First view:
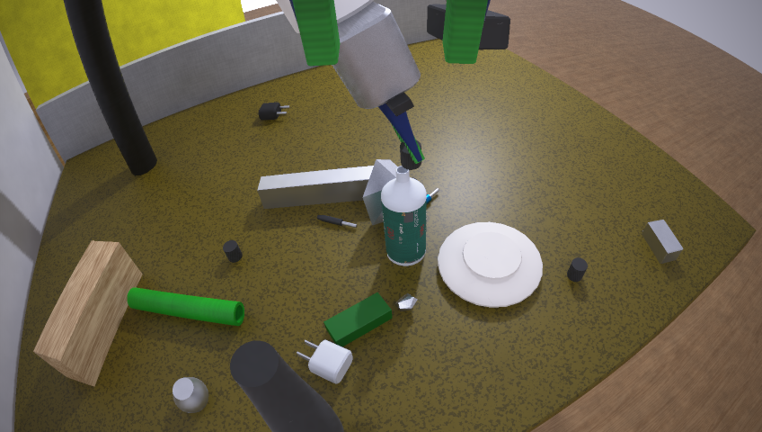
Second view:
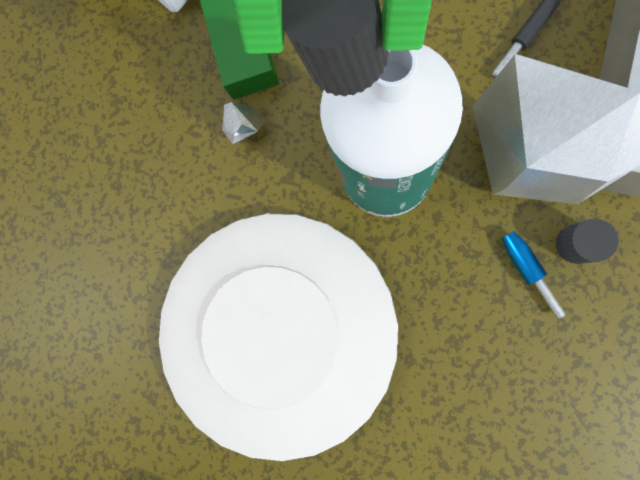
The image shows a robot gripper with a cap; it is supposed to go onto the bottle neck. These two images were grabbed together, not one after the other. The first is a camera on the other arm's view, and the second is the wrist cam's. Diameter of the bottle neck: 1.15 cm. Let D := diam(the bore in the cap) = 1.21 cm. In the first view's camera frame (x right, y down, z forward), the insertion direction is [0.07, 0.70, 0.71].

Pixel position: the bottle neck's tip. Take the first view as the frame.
(402, 169)
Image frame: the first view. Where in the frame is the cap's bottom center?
(411, 162)
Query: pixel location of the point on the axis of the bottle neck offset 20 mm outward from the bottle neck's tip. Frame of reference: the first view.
(401, 150)
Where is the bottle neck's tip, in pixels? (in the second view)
(392, 62)
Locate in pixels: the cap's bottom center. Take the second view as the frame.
(347, 57)
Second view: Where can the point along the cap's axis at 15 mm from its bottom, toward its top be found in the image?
(330, 13)
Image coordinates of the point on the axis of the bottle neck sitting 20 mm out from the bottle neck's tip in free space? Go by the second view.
(394, 12)
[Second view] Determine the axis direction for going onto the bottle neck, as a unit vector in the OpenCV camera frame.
[0.13, 0.10, 0.99]
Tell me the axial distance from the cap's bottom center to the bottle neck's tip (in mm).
13.2 mm
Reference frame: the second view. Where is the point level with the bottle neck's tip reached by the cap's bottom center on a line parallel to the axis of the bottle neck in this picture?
(351, 84)
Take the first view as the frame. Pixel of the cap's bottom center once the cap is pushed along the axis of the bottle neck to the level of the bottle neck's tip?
(411, 175)
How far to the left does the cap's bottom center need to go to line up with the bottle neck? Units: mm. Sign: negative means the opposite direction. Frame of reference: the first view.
7.4
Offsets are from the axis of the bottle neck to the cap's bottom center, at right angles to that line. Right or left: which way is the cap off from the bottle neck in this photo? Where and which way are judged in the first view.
It's off to the right.
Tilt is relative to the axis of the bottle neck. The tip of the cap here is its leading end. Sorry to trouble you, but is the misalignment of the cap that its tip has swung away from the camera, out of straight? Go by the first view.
Yes
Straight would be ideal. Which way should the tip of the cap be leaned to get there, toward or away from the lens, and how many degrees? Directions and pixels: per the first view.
Toward the lens, 7°
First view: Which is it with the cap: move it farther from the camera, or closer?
Move it farther from the camera, 7.5 mm.
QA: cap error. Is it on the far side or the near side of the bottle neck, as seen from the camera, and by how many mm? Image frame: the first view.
Near side, 7.5 mm
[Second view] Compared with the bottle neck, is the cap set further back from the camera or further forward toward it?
Further forward
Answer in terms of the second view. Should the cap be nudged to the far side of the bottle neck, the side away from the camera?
Yes
